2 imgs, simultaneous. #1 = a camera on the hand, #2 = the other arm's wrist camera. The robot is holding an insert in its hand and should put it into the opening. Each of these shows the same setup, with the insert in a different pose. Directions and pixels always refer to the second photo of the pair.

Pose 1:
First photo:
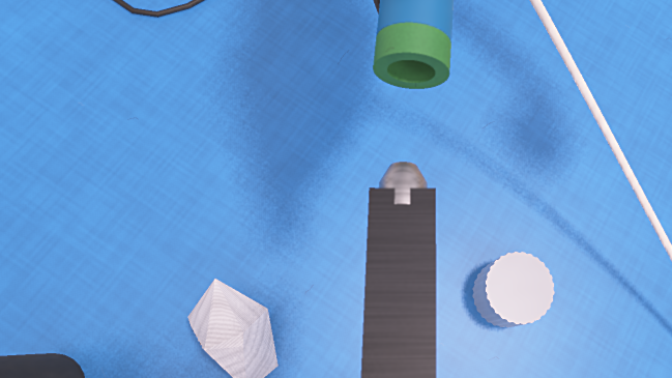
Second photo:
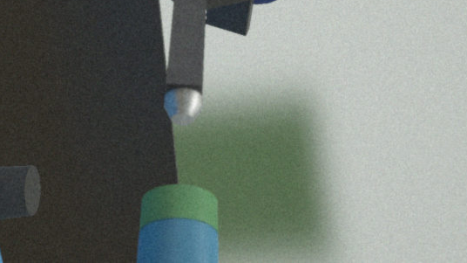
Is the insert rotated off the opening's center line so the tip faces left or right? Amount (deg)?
2° left
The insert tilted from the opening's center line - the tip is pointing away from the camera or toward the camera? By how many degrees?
3° away
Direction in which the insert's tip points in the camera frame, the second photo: [-0.04, 0.76, -0.65]

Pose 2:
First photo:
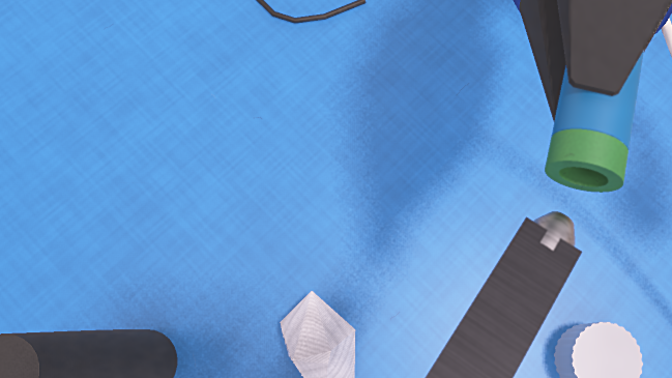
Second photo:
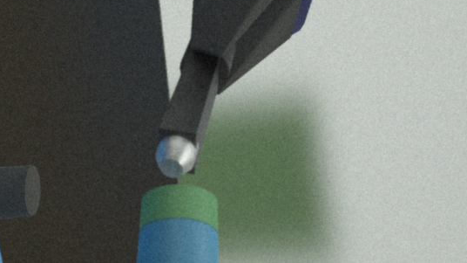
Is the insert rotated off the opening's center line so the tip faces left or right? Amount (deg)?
11° left
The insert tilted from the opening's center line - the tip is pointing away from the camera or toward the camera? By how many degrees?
19° toward
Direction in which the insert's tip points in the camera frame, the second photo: [-0.19, 0.45, -0.87]

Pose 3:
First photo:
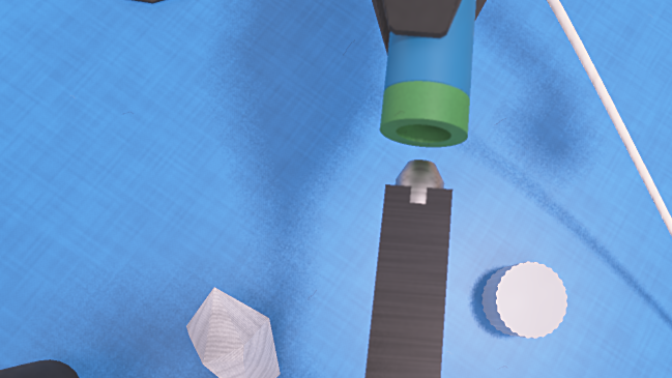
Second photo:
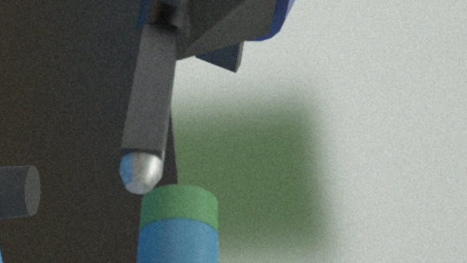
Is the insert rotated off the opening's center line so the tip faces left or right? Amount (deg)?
4° left
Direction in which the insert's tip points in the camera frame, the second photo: [-0.07, 0.72, -0.69]

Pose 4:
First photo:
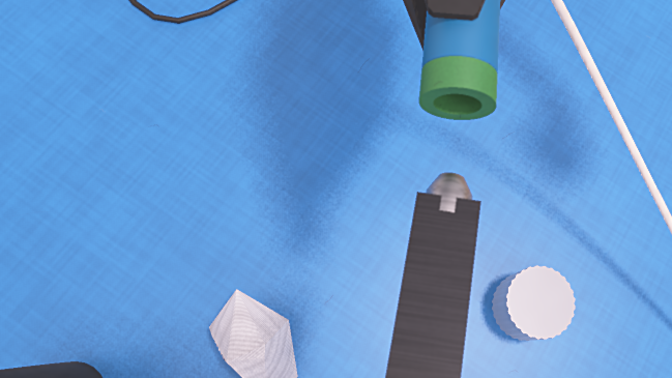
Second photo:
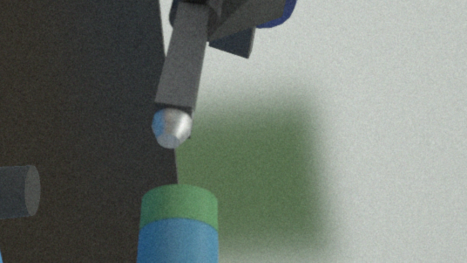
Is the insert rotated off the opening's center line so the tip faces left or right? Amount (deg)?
7° left
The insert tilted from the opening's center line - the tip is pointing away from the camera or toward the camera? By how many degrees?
4° toward
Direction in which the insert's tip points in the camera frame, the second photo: [-0.13, 0.66, -0.74]
